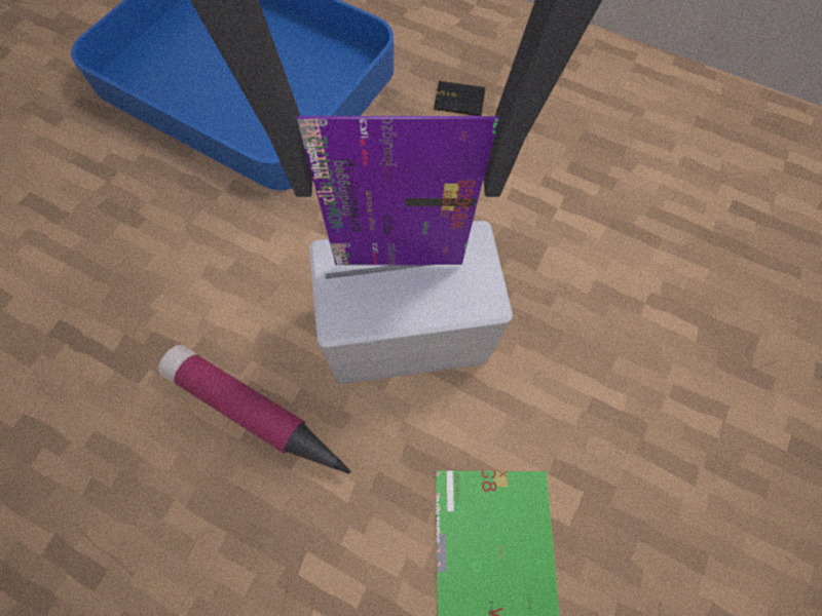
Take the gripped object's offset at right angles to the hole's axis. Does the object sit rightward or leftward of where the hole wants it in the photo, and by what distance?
Rightward, 4 mm
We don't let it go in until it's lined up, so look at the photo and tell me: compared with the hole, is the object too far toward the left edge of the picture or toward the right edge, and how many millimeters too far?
Toward the right edge, 4 mm
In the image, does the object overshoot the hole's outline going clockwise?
Yes.
